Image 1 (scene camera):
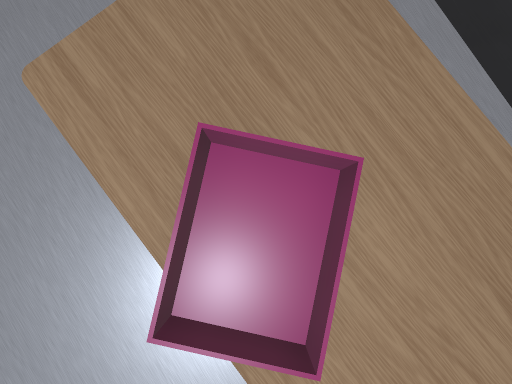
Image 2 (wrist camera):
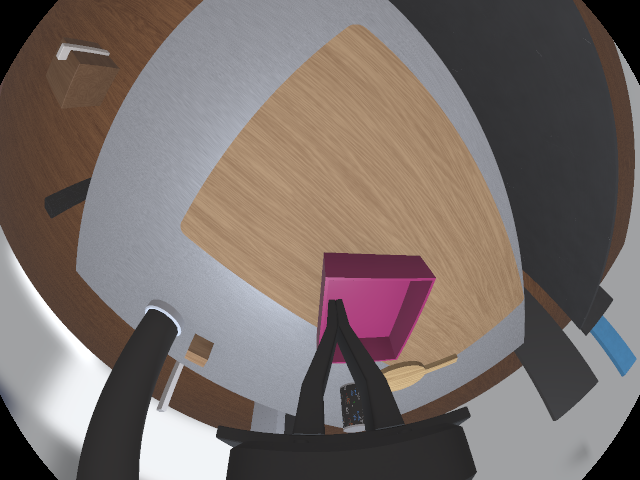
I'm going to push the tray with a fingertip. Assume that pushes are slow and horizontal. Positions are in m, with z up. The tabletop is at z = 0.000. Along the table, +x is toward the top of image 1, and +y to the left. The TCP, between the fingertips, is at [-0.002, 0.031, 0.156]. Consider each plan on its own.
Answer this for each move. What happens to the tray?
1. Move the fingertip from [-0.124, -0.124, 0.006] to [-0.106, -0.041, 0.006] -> It slides, and turns counterclockwise by about 25° (seen from above).
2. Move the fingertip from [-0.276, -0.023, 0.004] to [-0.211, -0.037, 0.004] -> It slides, and turns counterclockwise by about 10° (seen from above).
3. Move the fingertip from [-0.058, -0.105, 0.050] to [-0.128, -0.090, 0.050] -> It slides, and turns clockwise by about 15° (seen from above).
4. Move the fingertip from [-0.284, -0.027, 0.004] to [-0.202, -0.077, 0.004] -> It slides, and turns counterclockwise by about 25° (seen from above).
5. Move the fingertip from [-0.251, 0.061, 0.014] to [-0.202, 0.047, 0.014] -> It slides, and turns clockwise by about 10° (seen from above).
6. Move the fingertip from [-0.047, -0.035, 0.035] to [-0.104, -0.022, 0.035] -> It slides along with almost no turn.
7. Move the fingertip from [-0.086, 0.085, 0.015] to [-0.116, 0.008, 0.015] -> It slides, and turns clockwise by about 15° (seen from above).
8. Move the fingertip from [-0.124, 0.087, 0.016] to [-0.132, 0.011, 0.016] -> It slides, and turns clockwise by about 10° (seen from above).
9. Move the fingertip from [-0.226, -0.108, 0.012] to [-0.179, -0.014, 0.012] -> It slides, and turns clockwise by about 15° (seen from above).
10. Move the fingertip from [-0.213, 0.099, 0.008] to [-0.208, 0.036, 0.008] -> It slides, and turns counterclockwise by about 15° (seen from above).
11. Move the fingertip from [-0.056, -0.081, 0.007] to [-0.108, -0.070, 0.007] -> It slides, and turns clockwise by about 10° (seen from above).
